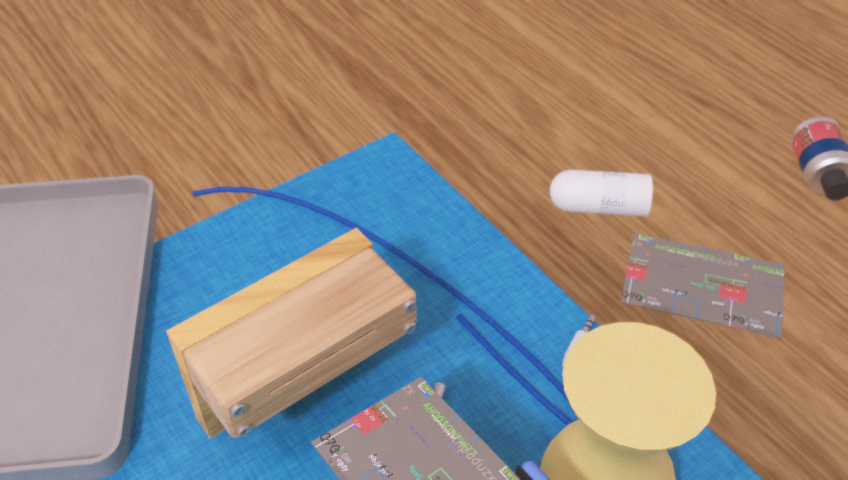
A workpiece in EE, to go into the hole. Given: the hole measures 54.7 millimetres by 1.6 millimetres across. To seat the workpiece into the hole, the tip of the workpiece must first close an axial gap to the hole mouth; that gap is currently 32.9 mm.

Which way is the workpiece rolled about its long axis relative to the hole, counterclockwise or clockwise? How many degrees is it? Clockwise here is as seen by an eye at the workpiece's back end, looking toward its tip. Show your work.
Across its tip, its midline runs from (314, 440) to (418, 378)
Matched to the hole, that would run from (314, 440) to (418, 378)
So it's rolled about 0°
So: 0 degrees

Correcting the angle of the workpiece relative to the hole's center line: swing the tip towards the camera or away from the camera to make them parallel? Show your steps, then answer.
Tip at (367, 408)
30 mm back along its center line: (407, 455)
If it were straight, that would be at (411, 460)
The difference has a component of 5.2 px towards the camera
At about 1.0 px/mm, that's 5.2 / 1.0 = 5.2 mm
Its back end leans asin(5.2 / 30) = 10° that way, so its tip points away from the camera
So: towards
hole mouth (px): (324, 360)
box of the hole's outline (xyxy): [271, 328, 373, 393]
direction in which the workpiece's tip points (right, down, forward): [-0.57, -0.48, 0.67]
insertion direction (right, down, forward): [-0.61, -0.58, 0.53]
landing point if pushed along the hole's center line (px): (323, 357)
